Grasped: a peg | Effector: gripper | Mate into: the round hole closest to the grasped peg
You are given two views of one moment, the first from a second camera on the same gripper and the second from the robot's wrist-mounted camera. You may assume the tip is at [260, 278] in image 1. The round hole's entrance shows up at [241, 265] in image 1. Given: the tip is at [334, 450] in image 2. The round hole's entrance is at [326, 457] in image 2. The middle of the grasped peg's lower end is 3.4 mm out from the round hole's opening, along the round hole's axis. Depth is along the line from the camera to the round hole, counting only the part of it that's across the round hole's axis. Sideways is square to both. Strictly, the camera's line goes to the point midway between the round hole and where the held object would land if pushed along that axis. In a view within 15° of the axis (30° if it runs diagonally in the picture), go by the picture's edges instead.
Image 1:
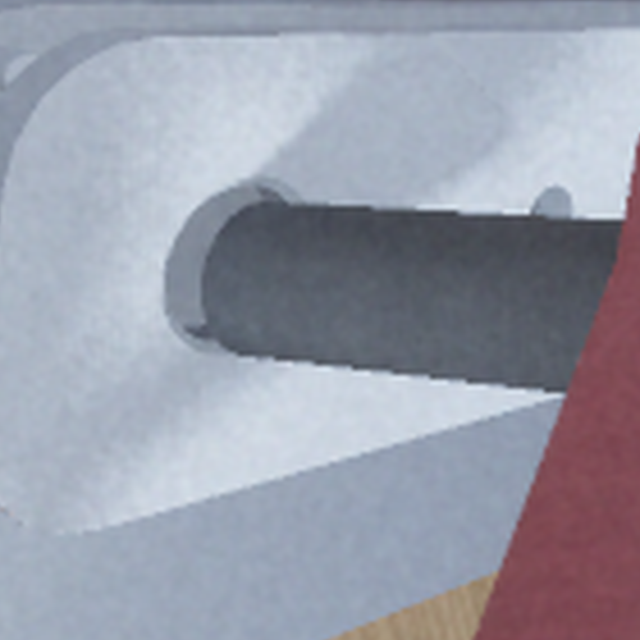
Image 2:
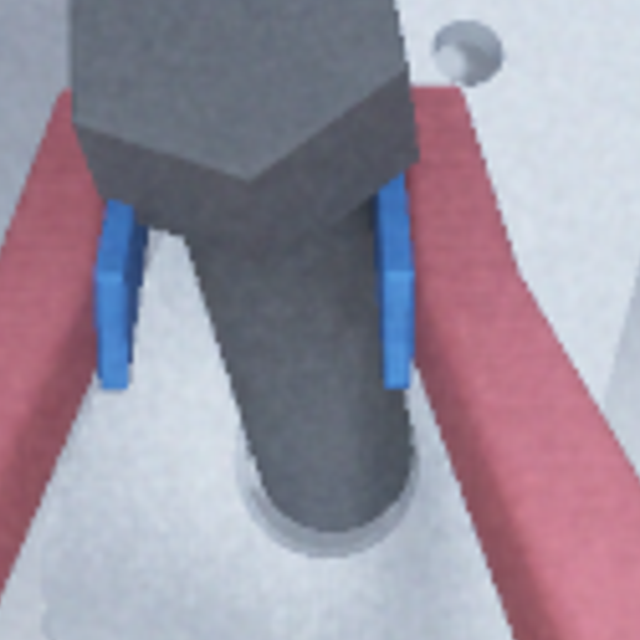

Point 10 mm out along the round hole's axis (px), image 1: [292, 285]
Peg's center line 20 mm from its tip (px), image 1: [384, 288]
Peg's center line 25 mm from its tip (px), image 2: [312, 354]
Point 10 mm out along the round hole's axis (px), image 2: [328, 437]
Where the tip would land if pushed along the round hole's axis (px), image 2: [334, 457]
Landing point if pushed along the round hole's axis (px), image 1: [243, 271]

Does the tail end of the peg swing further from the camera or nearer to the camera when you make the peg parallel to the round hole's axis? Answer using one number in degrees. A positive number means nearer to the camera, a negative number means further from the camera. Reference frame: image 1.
3

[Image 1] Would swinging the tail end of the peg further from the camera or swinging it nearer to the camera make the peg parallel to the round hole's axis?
Nearer

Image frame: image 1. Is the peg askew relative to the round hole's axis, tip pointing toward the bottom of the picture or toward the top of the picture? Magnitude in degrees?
12 deg down

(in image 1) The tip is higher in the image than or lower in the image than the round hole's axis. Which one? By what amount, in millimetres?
0.6 mm lower

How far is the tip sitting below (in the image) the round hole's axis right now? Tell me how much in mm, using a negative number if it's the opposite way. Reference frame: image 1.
0.6

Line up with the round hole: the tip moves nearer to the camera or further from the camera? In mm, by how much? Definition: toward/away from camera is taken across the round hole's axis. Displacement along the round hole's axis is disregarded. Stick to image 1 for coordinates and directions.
0.6 mm nearer

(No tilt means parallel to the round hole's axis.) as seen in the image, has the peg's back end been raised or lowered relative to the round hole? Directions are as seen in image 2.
it's been raised.

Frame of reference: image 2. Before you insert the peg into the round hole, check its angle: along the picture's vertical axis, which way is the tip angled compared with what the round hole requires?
Down
